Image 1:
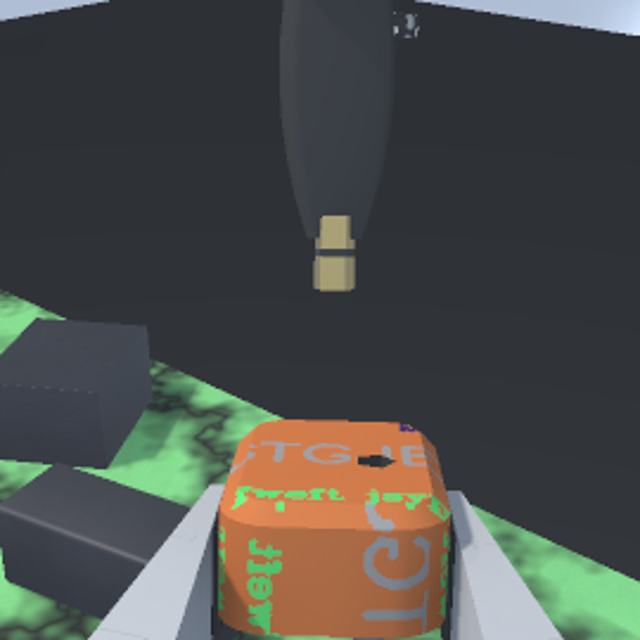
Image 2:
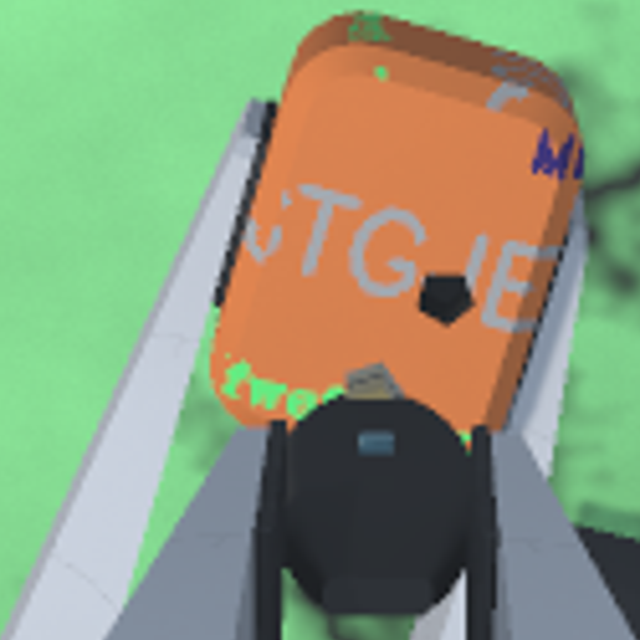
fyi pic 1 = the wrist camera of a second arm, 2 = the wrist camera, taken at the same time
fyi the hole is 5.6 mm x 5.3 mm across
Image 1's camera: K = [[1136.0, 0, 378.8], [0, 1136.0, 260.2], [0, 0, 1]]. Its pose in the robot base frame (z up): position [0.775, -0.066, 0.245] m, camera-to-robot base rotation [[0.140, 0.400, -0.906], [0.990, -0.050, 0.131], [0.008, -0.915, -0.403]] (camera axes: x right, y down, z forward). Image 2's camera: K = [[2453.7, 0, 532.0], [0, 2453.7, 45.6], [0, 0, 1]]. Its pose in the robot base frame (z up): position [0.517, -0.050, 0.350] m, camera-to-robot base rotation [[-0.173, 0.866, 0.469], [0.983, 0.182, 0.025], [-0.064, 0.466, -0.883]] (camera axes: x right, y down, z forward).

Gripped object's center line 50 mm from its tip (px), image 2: (377, 583)
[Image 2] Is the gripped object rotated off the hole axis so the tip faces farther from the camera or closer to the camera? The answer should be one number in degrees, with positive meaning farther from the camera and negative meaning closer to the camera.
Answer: 7.3
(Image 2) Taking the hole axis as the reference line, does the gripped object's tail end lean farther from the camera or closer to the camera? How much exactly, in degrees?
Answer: Closer, 7.3°
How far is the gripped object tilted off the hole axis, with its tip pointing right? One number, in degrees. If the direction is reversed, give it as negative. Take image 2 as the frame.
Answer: -1.3
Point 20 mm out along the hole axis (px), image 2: (448, 375)
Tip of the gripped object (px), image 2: (371, 391)
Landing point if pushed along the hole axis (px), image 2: (375, 297)
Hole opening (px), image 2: (445, 297)
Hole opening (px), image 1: (375, 461)
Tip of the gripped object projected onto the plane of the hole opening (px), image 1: (328, 464)
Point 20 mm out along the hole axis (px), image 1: (380, 315)
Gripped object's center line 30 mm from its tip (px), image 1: (337, 58)
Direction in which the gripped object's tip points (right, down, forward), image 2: [-0.07, -0.11, 0.99]
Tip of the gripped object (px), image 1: (333, 289)
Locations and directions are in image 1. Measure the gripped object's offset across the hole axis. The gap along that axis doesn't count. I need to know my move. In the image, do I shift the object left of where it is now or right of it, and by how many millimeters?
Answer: Right of it, 6.3 mm
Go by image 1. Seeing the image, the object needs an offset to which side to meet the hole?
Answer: The right
